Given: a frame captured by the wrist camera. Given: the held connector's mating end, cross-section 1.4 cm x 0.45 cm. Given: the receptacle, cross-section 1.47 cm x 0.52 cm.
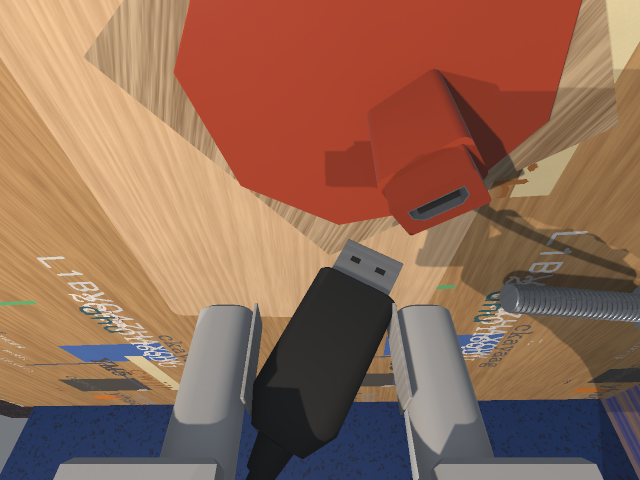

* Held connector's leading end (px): [374, 254]
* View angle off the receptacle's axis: 48°
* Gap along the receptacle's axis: 13.9 mm
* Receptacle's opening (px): [439, 205]

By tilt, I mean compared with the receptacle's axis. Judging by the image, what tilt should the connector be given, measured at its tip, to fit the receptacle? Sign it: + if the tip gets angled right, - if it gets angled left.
-31°

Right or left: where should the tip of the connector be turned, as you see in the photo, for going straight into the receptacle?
left
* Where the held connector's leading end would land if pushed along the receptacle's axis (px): [369, 212]

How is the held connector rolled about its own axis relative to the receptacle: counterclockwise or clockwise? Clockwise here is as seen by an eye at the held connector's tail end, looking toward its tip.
Clockwise

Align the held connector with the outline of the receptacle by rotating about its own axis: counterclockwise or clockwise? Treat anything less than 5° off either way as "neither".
Counterclockwise

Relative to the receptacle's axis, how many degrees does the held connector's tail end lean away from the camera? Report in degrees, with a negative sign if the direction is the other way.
+3
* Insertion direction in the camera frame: [0.01, -0.77, 0.63]

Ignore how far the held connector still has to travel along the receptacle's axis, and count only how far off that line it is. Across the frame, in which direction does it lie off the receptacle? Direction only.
left

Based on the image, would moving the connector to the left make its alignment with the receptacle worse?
Yes
